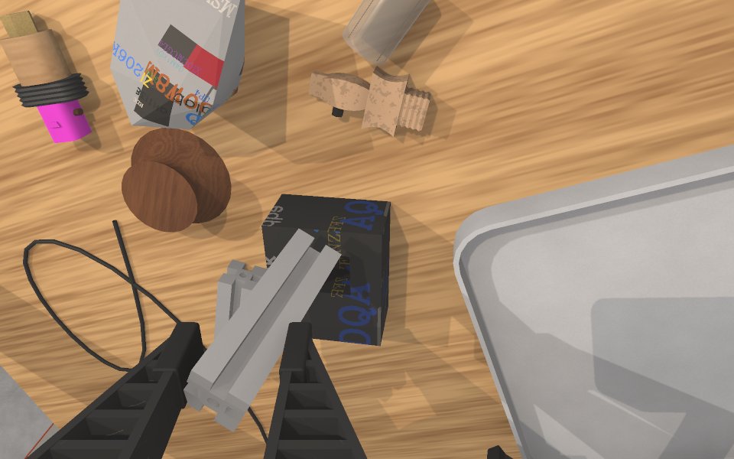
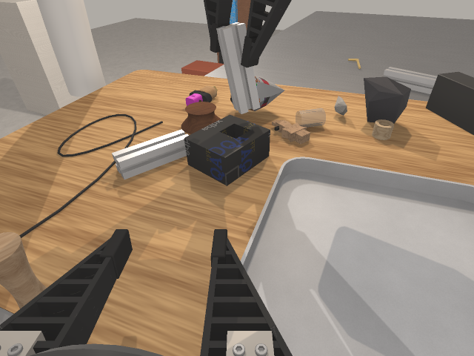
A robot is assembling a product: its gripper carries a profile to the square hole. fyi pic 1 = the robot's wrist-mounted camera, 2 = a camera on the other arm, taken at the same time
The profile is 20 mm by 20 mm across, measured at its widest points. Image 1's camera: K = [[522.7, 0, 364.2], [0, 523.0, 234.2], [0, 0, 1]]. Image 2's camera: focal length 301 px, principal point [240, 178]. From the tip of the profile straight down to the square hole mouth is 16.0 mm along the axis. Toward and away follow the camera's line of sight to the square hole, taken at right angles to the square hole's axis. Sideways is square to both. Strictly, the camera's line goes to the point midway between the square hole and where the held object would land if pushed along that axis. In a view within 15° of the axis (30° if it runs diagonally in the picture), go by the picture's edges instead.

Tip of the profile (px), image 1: [311, 256]
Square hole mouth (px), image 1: [326, 274]
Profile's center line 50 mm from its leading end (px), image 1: [252, 344]
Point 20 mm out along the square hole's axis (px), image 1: [316, 301]
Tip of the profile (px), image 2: [246, 108]
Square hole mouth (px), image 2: [235, 130]
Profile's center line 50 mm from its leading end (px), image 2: [236, 55]
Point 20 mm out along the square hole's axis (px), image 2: [234, 111]
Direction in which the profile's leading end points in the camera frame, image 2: [0.20, 0.81, 0.56]
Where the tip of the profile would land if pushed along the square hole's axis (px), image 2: [247, 122]
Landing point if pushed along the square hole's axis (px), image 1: [320, 236]
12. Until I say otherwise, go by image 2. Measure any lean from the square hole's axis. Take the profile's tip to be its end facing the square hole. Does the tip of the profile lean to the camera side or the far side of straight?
It leans to the camera side, by 3°.
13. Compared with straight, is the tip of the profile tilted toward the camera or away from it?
The tip is tilted 3° toward the camera.
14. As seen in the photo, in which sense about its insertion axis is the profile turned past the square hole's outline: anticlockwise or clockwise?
clockwise
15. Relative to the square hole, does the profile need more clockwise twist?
No.
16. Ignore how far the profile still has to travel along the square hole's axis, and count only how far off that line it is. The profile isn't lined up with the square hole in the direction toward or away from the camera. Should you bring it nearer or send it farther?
Nearer
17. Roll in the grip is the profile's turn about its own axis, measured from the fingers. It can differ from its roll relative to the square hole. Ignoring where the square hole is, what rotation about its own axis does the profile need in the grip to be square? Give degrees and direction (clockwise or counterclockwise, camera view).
25° counterclockwise
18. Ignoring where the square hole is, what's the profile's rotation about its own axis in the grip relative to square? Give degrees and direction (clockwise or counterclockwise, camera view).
25° clockwise
